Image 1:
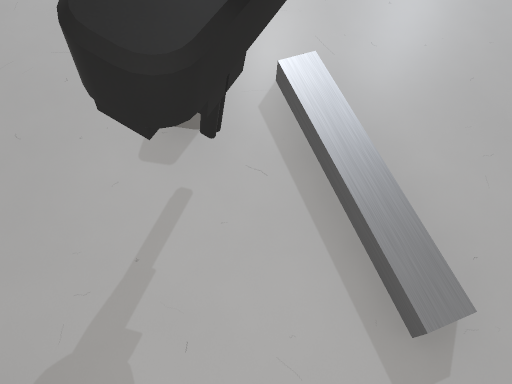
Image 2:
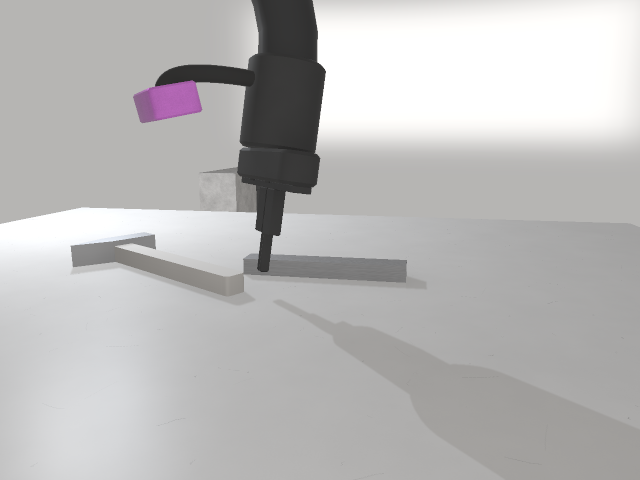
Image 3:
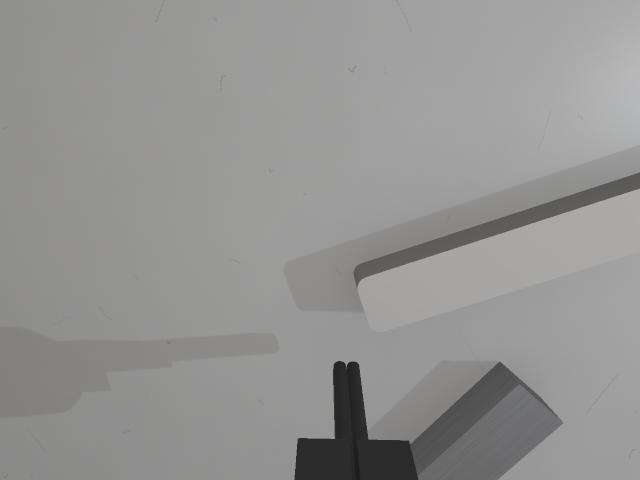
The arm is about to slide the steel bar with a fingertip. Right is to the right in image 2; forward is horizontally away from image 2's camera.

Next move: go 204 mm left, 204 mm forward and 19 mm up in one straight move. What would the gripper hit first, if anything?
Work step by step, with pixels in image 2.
Path of the gripper's tip: (262, 270) to (126, 217)
Height above the table: 20 mm to 39 mm
Nothing is in the way.
Answer: Nothing
